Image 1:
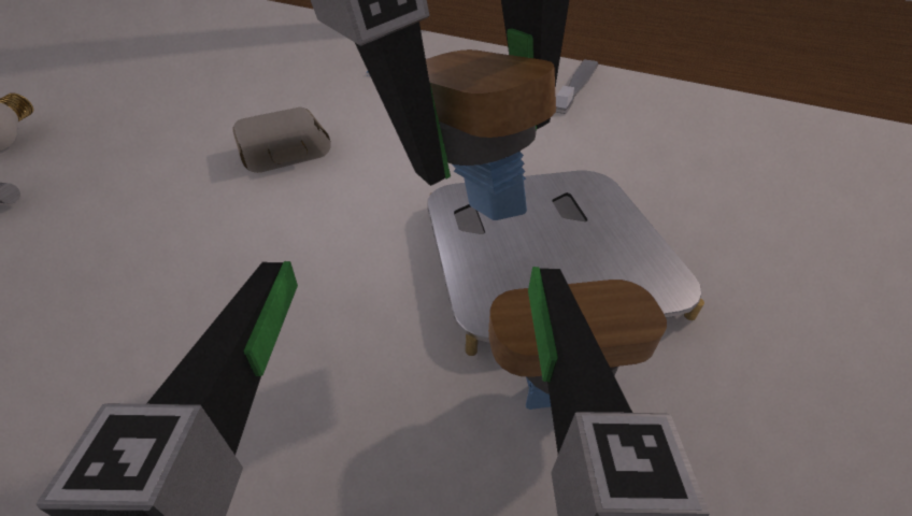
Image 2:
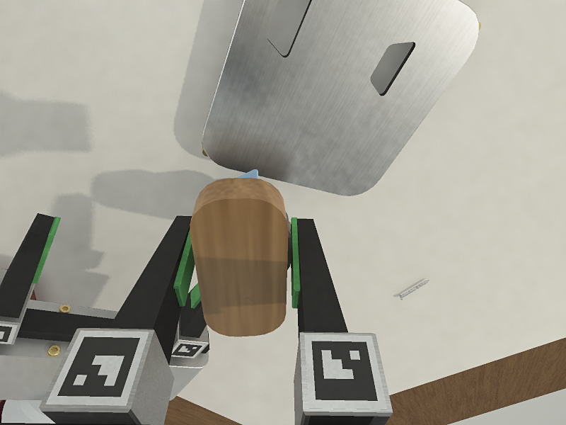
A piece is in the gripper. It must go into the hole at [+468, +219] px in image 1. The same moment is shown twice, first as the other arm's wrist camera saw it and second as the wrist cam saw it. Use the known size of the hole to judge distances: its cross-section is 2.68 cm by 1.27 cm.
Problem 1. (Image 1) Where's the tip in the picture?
(493, 206)
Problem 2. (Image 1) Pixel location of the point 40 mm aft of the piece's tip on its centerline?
(474, 90)
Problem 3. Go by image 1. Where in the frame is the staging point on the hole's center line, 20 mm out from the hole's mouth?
(468, 186)
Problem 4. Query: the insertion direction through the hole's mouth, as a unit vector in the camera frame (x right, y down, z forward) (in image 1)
[0.00, 0.73, 0.68]
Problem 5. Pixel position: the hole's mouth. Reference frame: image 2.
(286, 21)
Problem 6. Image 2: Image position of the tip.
(245, 196)
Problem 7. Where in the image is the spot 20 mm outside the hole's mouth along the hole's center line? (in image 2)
(297, 37)
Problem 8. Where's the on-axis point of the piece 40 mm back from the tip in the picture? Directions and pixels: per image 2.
(243, 263)
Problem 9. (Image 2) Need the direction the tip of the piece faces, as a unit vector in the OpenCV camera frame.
[-0.07, -0.55, 0.84]
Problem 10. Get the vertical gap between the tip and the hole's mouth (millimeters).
48 mm
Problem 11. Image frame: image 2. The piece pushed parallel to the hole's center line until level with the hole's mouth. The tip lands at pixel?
(235, 134)
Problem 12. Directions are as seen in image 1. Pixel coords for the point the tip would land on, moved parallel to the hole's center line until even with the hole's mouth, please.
(487, 299)
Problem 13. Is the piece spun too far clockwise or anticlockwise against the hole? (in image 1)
anticlockwise
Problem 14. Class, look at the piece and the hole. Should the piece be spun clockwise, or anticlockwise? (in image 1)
clockwise
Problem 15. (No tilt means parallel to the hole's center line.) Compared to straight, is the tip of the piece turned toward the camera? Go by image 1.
Yes
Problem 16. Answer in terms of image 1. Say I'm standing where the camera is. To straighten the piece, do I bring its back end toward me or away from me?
Toward
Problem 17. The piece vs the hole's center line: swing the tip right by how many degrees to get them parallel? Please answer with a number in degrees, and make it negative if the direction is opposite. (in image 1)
-11
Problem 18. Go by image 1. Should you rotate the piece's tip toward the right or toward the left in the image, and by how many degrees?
Toward the left, 11°
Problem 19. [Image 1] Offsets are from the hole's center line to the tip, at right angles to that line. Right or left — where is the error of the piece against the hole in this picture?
Right
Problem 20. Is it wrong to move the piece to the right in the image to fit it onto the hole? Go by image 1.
Yes
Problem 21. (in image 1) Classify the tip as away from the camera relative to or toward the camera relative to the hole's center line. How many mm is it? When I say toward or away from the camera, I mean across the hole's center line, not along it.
Toward, 55 mm
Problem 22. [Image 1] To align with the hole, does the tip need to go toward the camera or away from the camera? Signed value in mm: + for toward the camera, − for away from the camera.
-55
